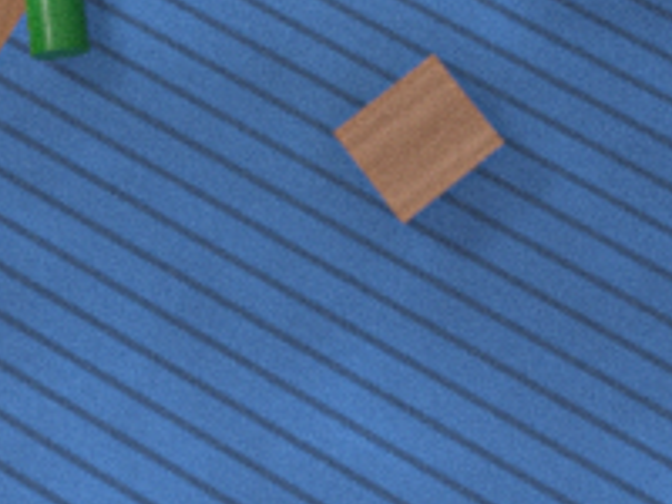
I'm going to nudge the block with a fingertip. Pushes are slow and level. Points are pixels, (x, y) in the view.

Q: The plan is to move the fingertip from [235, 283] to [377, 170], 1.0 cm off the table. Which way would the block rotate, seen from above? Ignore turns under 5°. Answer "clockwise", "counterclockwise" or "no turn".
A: no turn
